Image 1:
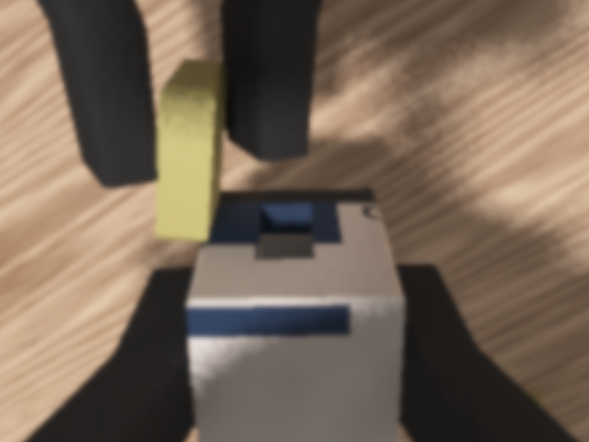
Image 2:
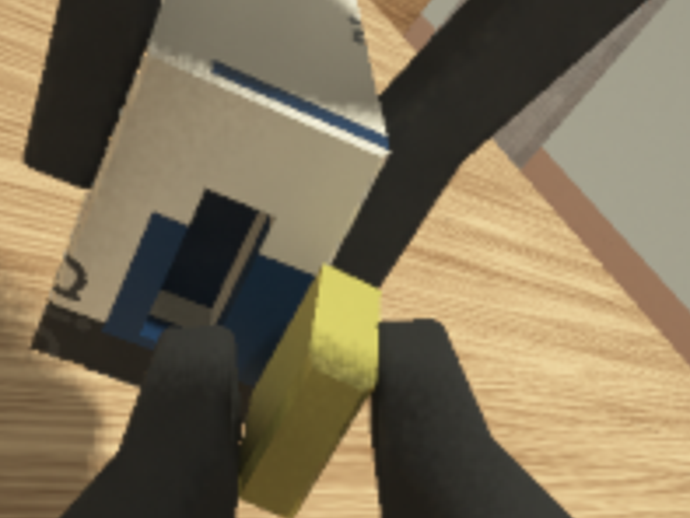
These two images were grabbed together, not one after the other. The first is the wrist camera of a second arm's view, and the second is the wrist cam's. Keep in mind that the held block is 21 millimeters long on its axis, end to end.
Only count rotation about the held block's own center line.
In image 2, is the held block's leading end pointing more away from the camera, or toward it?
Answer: Away
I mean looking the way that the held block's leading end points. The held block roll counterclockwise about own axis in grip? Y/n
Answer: No
